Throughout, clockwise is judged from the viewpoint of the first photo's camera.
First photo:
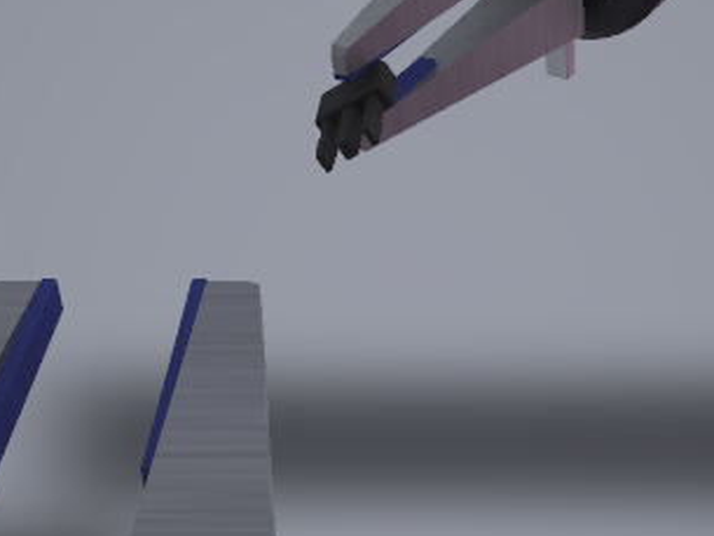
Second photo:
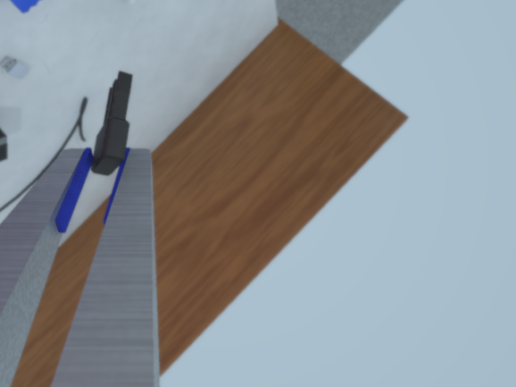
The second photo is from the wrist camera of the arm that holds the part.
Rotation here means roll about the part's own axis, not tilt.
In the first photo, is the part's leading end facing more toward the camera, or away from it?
Toward
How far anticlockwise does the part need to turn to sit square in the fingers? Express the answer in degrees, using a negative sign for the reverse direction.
-27
